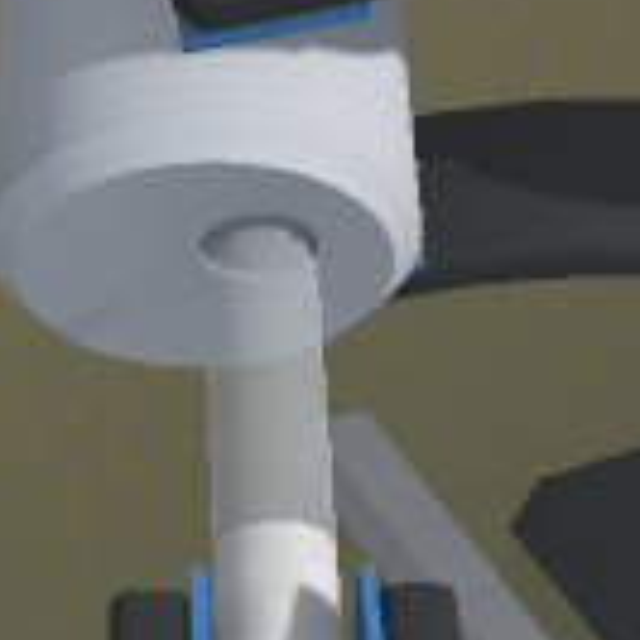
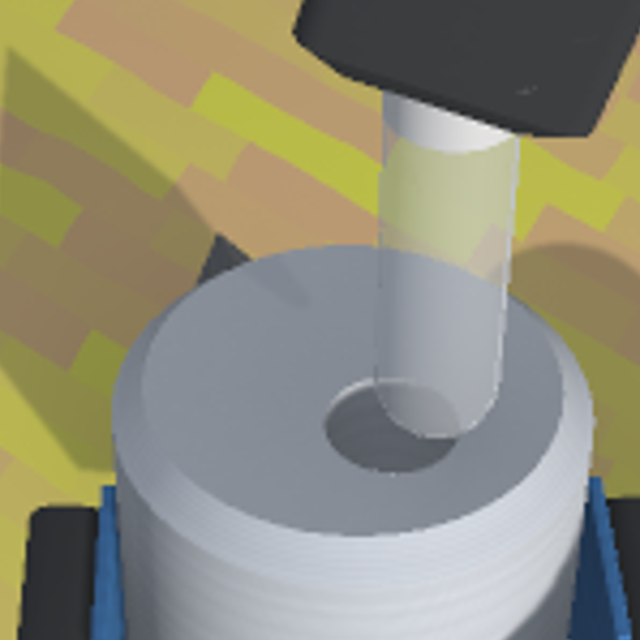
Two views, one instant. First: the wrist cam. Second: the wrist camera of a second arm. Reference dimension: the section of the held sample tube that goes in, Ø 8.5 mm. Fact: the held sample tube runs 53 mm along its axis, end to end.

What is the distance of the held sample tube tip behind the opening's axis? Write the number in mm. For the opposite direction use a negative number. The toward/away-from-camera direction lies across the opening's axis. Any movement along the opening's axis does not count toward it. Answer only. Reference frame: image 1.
-2.9
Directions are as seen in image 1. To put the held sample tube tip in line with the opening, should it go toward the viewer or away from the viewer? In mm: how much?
2.9 mm away
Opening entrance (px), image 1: (258, 247)
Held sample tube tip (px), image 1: (258, 236)
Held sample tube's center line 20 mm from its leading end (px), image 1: (270, 469)
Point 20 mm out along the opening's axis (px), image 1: (270, 477)
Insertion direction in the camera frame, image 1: [-0.02, -0.83, 0.56]
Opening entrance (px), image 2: (391, 424)
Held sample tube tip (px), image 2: (433, 419)
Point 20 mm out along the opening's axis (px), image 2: (401, 197)
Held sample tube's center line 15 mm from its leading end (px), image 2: (444, 251)
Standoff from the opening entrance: 0.9 mm
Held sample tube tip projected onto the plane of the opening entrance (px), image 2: (433, 428)
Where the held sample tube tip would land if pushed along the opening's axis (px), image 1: (258, 226)
